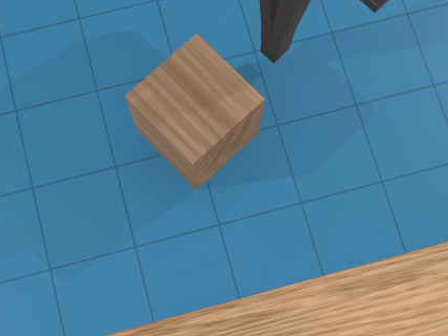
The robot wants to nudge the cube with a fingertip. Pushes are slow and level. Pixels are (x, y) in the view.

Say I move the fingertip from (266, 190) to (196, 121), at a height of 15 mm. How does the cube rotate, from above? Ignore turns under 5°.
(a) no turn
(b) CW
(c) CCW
a
